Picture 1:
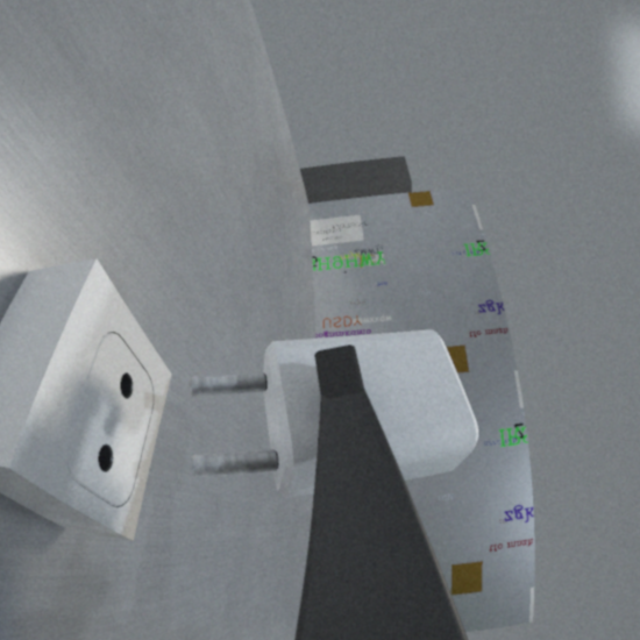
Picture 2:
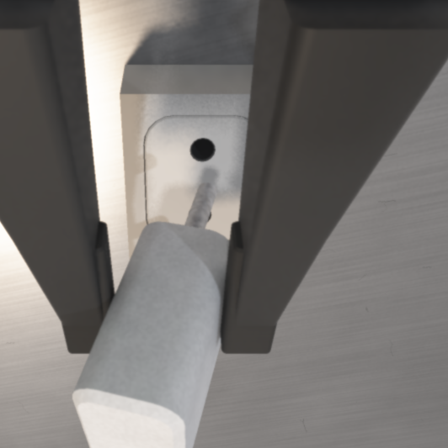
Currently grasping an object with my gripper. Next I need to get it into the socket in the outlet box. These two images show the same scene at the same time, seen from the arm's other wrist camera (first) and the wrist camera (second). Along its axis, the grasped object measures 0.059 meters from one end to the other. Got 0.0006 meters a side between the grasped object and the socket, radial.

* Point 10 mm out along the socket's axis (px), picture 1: [155, 421]
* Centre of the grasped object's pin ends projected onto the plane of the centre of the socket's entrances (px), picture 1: [114, 423]
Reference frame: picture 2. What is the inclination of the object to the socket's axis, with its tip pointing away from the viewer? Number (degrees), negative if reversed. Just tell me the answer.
-10
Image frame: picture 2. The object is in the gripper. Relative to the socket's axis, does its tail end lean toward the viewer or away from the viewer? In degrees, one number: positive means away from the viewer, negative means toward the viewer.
10
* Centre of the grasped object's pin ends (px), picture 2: [206, 220]
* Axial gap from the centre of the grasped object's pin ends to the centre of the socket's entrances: 18.8 mm
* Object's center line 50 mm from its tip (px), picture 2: [144, 404]
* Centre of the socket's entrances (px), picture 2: [201, 183]
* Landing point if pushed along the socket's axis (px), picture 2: [203, 180]
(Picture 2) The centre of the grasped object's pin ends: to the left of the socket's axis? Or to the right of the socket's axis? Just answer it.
Right
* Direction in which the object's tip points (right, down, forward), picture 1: [-1.00, 0.06, -0.04]
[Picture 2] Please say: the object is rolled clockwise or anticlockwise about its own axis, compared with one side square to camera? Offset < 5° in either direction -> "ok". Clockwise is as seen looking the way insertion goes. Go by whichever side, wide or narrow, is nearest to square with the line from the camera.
Anticlockwise
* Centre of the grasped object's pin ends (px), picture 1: [190, 424]
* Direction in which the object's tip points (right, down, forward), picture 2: [0.27, -0.78, 0.57]
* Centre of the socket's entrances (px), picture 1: [116, 420]
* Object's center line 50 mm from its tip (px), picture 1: [414, 403]
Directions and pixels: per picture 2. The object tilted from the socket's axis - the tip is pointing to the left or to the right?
Right
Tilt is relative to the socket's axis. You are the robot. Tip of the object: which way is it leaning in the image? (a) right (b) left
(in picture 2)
a
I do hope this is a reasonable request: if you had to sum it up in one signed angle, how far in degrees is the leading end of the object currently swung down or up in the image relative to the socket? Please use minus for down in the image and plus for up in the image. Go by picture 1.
-3°
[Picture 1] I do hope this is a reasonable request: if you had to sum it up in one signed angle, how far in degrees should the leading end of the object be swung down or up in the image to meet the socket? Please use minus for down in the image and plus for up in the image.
+3°
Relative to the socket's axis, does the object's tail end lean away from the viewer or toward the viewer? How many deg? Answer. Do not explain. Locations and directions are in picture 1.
Away, 19°
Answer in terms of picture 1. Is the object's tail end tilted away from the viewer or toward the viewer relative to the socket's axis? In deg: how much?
Away, 19°
